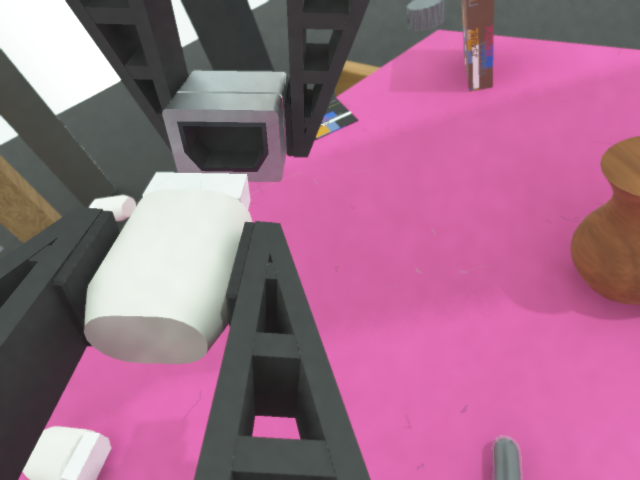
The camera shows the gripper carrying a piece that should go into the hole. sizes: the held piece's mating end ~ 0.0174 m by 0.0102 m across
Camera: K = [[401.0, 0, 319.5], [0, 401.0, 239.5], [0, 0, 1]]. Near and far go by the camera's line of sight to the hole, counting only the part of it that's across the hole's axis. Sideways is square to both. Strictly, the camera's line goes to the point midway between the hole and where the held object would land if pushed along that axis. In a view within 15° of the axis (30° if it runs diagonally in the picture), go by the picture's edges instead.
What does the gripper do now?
It's lined up and straight, so slide it straight in.
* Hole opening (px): (225, 147)
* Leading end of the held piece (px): (206, 194)
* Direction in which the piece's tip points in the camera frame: [0.03, -0.66, 0.75]
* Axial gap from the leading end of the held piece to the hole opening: 19 mm
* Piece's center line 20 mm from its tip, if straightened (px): (177, 265)
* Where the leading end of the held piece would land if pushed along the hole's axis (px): (225, 148)
